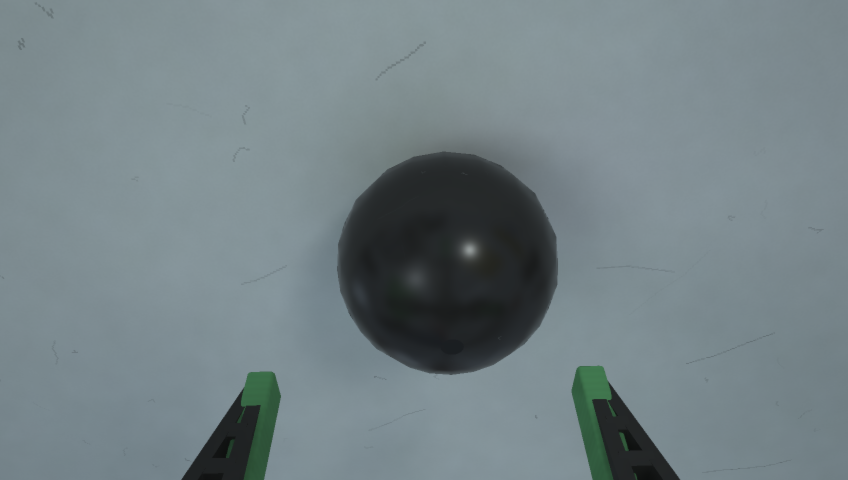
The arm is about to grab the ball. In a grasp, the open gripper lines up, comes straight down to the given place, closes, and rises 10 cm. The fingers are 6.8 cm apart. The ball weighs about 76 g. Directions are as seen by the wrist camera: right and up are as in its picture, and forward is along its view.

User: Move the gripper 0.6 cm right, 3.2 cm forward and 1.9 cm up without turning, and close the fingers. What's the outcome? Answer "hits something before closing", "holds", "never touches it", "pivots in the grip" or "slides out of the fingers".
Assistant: holds

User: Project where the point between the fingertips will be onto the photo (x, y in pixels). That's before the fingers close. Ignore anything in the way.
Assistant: (447, 287)

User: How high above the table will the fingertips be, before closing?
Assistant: 3.7 cm
